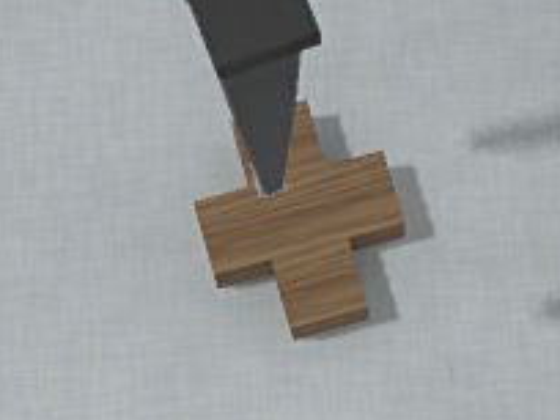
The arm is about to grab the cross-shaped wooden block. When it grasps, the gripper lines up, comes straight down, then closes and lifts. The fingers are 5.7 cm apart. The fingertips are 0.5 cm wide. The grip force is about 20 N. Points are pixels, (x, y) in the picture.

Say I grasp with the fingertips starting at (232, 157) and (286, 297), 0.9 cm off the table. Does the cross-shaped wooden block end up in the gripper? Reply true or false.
false
